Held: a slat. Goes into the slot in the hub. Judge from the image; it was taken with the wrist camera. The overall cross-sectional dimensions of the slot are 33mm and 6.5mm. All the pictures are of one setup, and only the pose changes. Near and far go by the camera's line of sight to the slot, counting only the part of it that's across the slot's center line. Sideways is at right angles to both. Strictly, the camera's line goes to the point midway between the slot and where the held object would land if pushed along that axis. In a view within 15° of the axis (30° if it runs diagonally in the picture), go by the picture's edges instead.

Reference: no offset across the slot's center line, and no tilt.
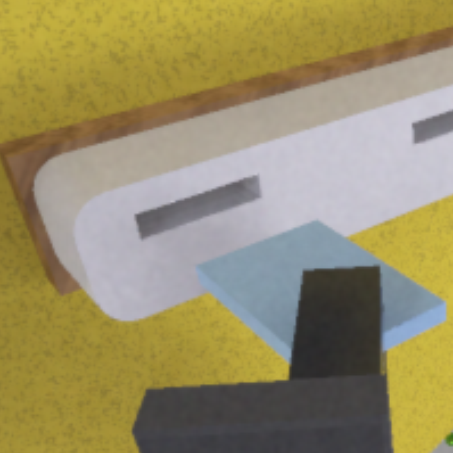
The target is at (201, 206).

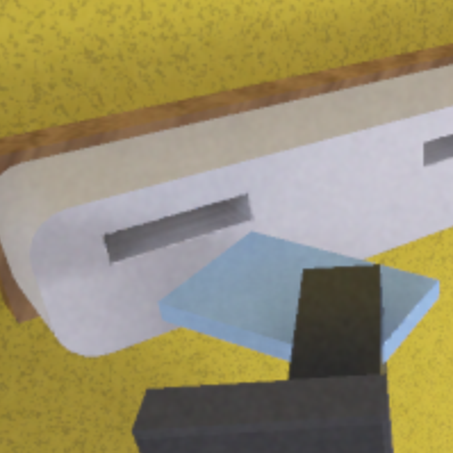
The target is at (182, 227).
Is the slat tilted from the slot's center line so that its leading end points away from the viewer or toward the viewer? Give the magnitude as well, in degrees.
15 degrees toward
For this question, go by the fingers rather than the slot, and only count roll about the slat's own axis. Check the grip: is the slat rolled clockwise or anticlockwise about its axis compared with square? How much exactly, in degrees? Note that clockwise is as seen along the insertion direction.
0 degrees
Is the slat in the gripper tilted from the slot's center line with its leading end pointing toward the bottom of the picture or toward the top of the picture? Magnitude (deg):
20 degrees down
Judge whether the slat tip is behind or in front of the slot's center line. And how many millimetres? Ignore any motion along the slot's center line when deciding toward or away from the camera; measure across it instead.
4.8 mm behind

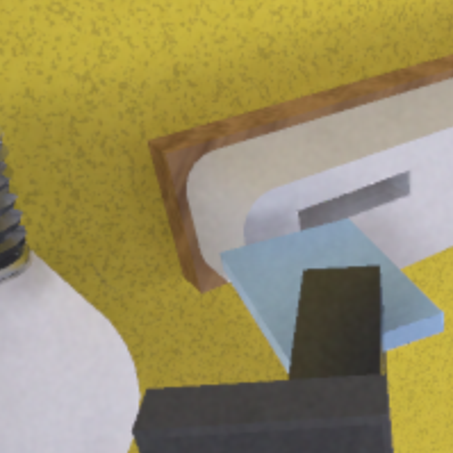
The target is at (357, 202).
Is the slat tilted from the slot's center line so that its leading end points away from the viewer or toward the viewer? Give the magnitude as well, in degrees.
9 degrees away
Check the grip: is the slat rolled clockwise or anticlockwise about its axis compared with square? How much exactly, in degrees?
0 degrees
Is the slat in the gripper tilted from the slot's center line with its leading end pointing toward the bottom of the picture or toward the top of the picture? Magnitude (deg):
8 degrees up
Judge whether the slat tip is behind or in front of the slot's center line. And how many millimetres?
15.1 mm in front

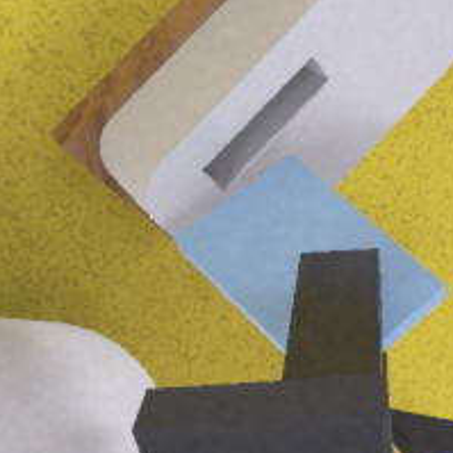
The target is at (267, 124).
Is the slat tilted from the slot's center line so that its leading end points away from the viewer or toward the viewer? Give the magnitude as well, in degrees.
20 degrees toward
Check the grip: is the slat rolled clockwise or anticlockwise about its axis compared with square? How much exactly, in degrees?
19 degrees anticlockwise
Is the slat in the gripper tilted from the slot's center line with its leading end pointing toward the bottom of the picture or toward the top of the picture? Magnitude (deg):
3 degrees up

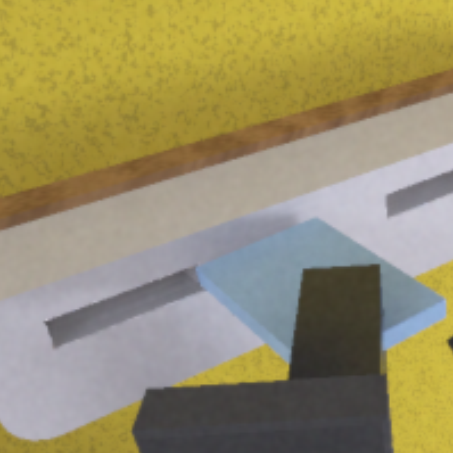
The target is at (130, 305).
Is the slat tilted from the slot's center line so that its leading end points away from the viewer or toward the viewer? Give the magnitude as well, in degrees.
0 degrees
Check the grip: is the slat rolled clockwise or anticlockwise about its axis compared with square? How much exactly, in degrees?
2 degrees anticlockwise
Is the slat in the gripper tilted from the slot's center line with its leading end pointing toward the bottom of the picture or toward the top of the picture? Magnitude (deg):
0 degrees
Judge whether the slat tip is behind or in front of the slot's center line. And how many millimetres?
12.4 mm behind

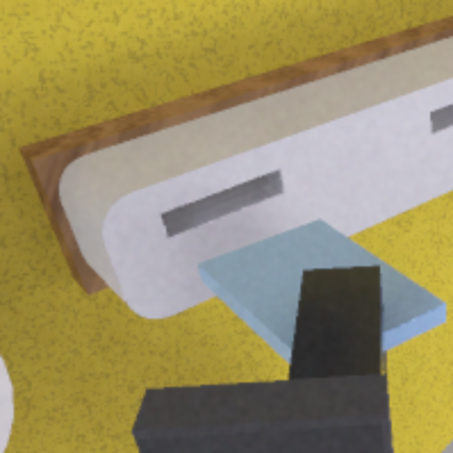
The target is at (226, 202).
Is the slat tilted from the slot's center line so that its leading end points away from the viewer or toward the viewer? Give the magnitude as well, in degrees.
1 degree away
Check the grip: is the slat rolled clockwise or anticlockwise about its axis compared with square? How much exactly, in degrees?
0 degrees
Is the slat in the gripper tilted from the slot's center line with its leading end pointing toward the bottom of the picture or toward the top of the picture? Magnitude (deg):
1 degree up
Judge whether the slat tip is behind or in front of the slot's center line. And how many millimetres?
3.2 mm in front

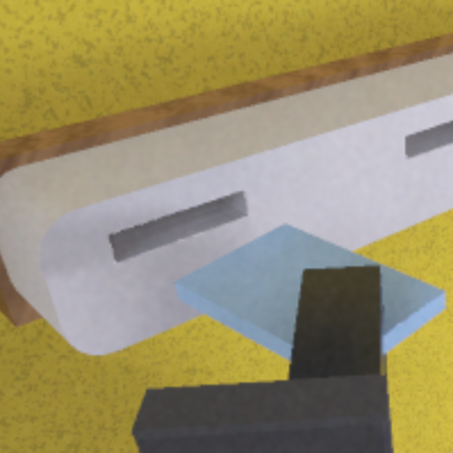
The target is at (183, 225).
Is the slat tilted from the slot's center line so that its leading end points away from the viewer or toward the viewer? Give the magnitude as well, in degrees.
5 degrees toward
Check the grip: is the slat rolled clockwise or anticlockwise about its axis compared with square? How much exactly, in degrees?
0 degrees
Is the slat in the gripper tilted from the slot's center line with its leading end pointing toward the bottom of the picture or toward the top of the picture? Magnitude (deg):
5 degrees down
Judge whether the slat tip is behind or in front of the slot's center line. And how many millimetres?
6.3 mm behind

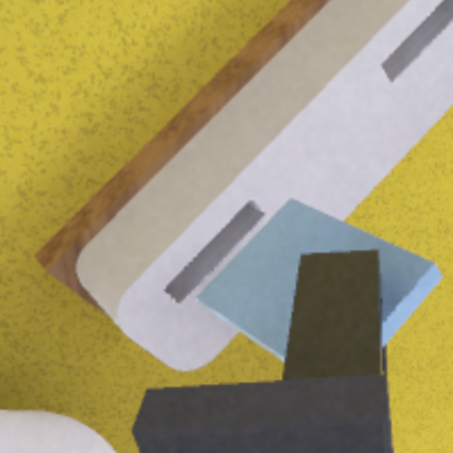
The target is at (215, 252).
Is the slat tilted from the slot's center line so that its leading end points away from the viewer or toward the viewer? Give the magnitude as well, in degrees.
1 degree toward
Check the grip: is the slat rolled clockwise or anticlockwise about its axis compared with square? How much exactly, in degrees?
25 degrees anticlockwise
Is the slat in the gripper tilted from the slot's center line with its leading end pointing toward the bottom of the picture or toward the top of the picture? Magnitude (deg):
5 degrees down
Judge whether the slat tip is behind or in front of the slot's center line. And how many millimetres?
14.5 mm in front
